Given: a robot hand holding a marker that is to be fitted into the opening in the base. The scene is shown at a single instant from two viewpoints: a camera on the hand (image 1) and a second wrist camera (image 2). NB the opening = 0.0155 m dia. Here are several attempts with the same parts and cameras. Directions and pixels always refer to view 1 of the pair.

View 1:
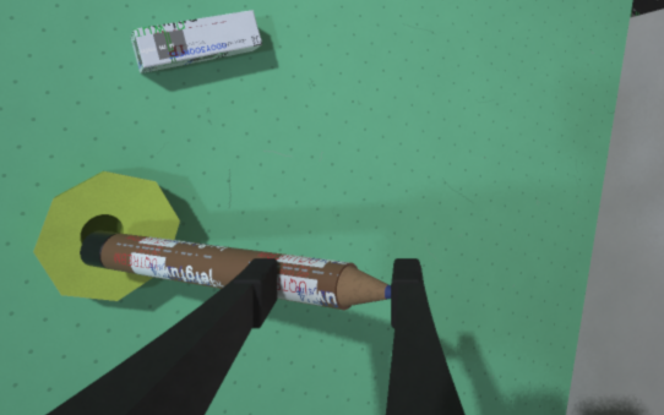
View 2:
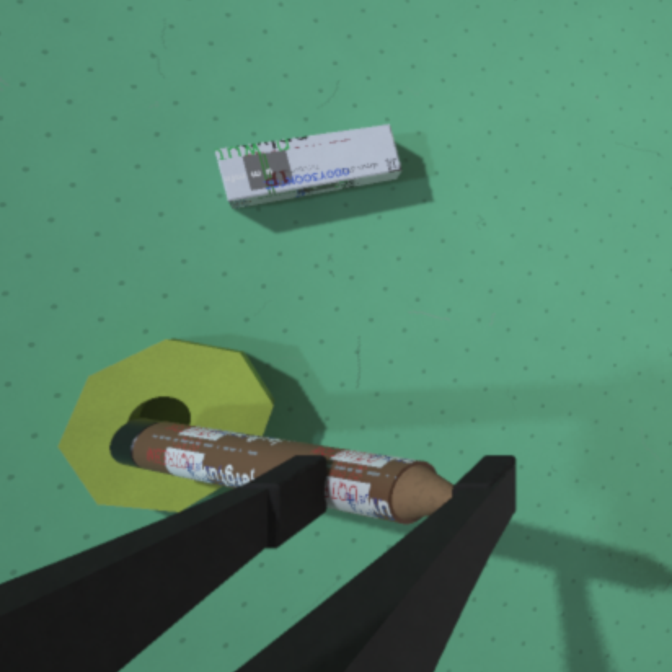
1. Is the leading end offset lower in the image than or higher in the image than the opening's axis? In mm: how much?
Lower, 3 mm

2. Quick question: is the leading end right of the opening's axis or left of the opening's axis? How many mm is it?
Left, 3 mm

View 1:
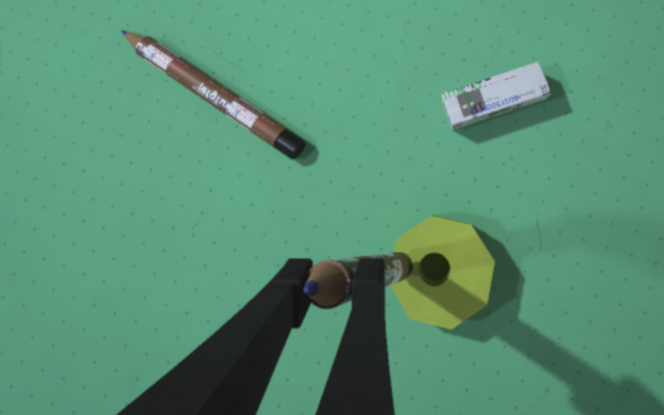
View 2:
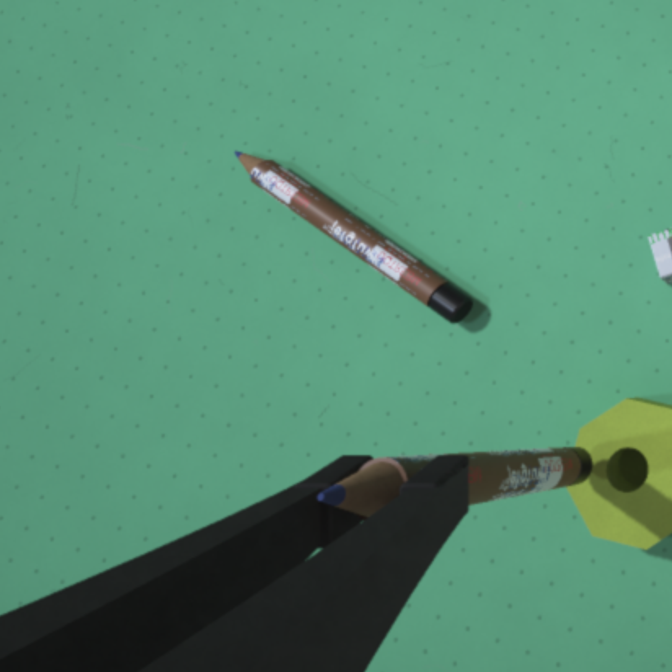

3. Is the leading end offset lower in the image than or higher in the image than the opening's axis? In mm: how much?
Higher, 3 mm

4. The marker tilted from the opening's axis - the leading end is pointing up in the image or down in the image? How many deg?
Down, 4°

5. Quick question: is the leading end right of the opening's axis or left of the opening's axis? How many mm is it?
Left, 16 mm

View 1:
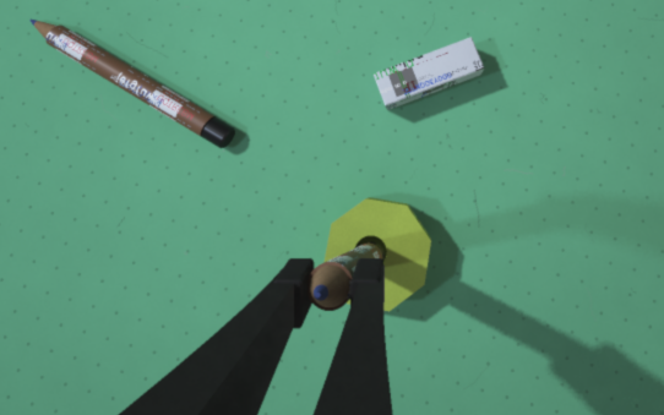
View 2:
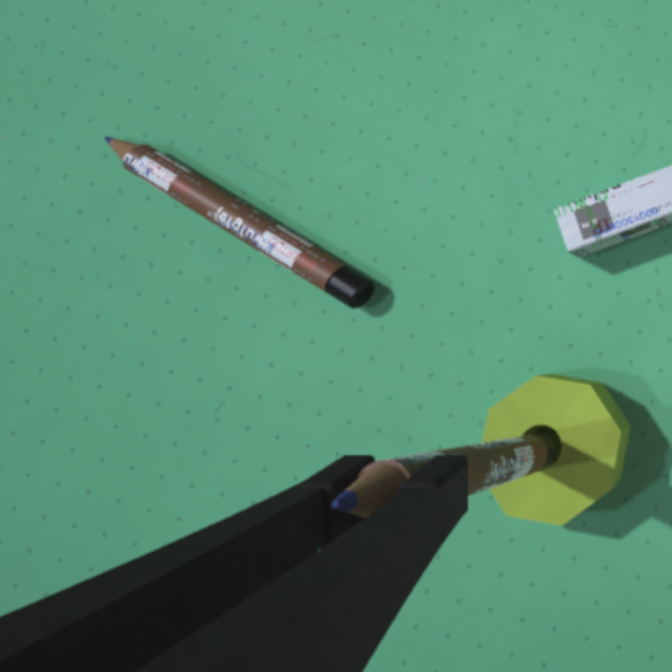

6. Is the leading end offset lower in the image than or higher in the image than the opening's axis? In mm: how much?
Lower, 1 mm

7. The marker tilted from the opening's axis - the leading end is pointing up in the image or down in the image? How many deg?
Down, 3°

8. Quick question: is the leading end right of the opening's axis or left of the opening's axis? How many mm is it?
Right, 1 mm

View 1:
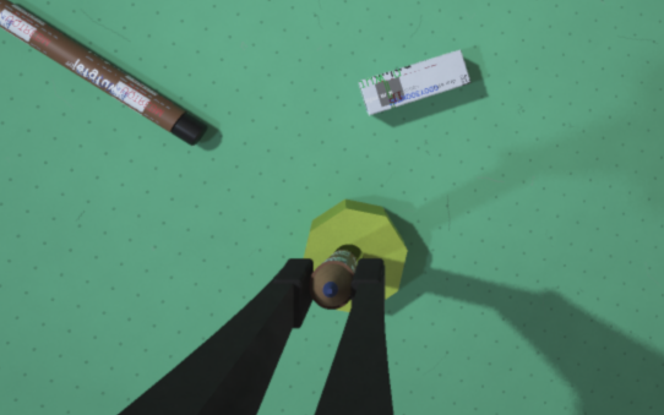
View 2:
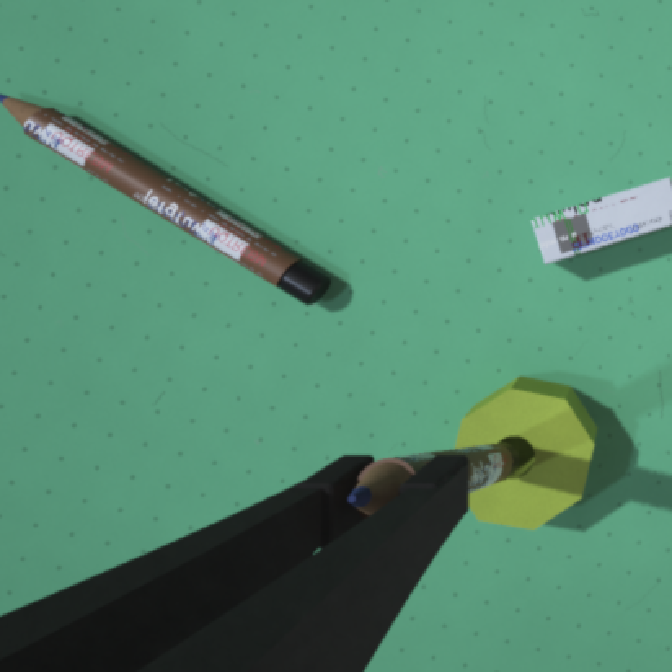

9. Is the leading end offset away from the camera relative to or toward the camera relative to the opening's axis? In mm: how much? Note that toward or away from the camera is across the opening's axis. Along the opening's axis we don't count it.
Toward, 2 mm

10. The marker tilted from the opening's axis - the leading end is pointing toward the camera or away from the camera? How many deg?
Away, 15°

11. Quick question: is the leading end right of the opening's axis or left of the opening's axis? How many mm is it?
Left, 2 mm
